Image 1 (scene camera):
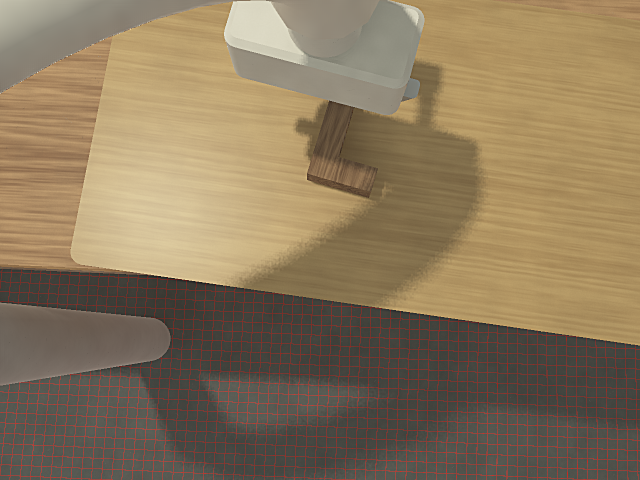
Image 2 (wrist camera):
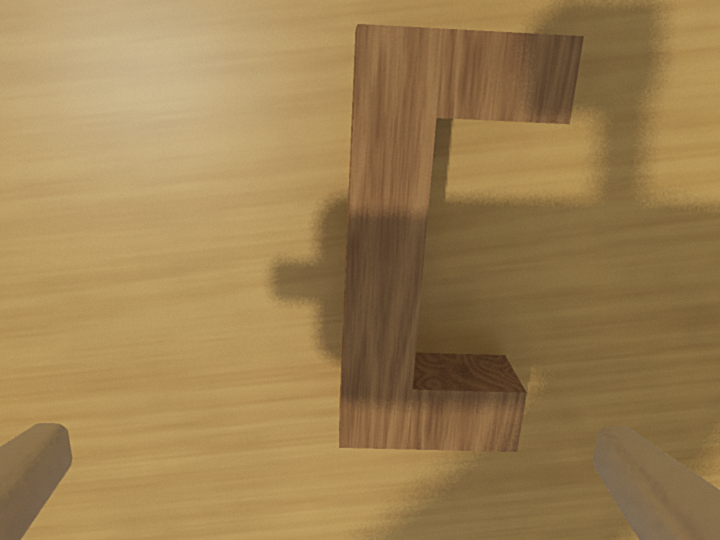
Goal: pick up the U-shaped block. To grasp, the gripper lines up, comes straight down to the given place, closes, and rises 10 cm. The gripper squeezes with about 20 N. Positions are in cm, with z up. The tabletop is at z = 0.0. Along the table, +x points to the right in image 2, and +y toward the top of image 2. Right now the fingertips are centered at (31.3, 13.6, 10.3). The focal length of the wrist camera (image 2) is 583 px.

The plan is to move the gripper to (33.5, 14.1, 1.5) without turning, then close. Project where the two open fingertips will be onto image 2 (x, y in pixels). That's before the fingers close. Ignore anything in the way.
(257, 266) and (554, 270)

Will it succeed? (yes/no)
yes

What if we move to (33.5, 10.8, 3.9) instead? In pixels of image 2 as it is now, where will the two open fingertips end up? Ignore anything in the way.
(254, 394) and (571, 396)
